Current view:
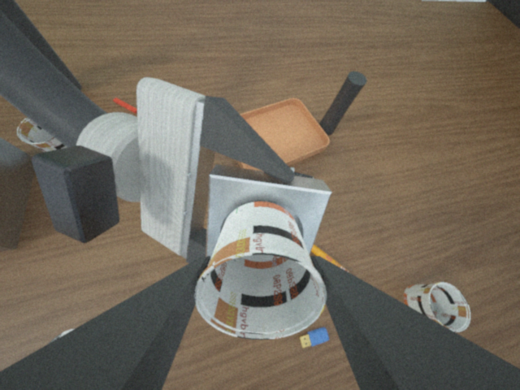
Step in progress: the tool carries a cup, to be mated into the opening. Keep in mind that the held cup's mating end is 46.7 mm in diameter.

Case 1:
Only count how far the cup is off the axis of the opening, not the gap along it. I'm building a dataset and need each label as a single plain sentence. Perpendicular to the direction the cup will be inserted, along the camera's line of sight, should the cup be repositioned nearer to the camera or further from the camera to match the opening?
It should be repositioned further from the camera.
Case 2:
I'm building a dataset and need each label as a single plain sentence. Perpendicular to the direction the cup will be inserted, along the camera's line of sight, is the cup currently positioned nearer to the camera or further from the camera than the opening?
It is positioned nearer to the camera.
